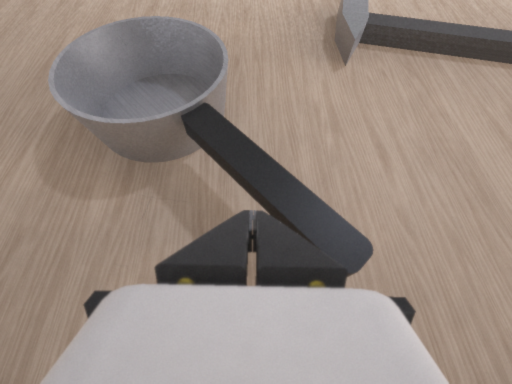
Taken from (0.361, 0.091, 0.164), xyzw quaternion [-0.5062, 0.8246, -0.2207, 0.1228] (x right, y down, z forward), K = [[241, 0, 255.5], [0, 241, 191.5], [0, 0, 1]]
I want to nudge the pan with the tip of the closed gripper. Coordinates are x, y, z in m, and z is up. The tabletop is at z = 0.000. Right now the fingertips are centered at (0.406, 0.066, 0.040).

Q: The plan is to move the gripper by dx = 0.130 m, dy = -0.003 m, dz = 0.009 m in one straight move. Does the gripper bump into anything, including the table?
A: Yes.

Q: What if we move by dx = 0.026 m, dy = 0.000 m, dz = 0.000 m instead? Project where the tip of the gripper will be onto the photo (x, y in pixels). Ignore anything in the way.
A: (233, 183)

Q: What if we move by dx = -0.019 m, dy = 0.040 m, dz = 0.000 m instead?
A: (196, 289)

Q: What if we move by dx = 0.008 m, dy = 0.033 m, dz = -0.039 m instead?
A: (202, 253)

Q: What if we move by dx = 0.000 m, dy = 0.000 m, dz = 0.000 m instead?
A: (253, 220)
